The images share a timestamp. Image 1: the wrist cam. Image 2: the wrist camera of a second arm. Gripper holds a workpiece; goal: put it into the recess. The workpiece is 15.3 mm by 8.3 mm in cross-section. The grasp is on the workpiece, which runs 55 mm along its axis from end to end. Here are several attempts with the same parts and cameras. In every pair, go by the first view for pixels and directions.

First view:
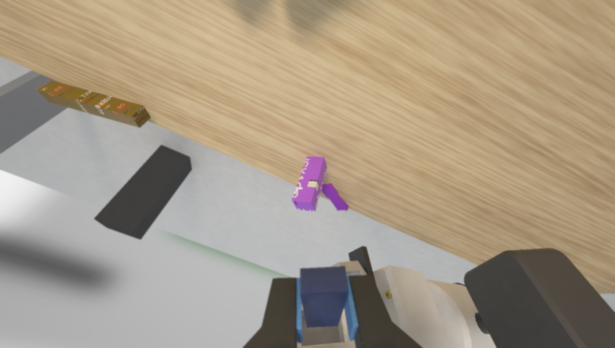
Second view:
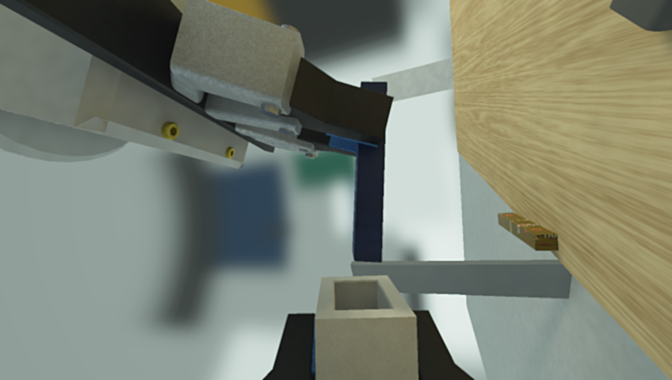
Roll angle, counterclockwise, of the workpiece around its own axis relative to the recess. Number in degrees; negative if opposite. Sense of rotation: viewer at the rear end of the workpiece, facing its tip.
-3
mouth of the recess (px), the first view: x=321, y=325

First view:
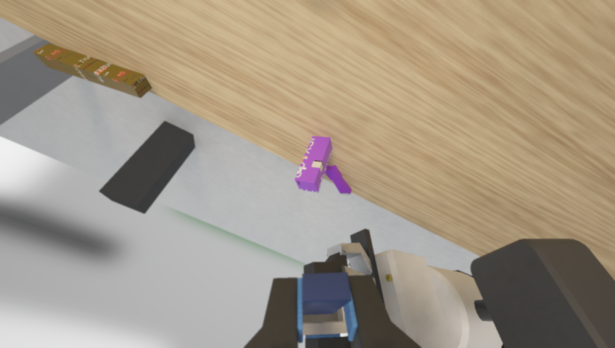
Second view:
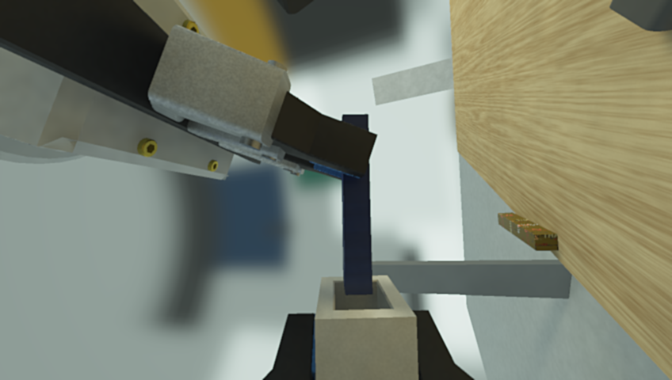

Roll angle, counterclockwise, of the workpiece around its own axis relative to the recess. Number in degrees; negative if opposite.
0
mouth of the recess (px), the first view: x=320, y=304

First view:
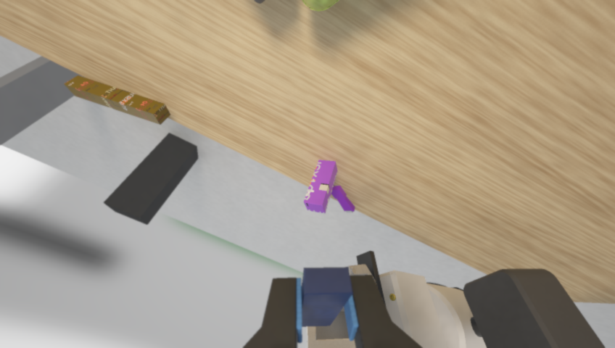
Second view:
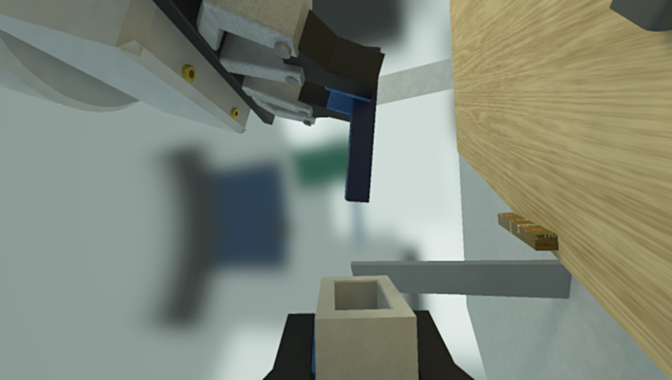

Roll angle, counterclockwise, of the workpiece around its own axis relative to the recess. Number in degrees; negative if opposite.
0
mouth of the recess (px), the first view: x=334, y=322
